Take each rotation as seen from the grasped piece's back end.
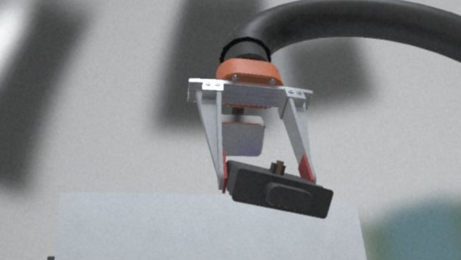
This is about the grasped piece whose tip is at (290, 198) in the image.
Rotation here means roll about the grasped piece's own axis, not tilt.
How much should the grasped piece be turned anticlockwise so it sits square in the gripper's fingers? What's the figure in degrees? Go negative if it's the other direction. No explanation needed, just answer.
-11
